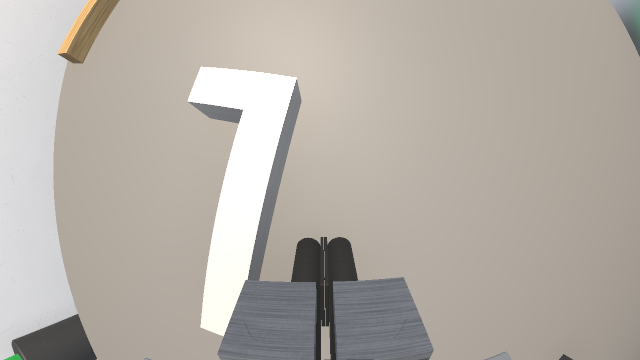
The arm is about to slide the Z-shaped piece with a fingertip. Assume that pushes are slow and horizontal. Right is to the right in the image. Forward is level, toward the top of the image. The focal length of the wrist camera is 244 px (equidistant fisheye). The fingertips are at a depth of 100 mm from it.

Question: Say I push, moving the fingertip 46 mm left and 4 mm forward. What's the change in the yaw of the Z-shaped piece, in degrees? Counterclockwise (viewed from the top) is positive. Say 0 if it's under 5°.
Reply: -27
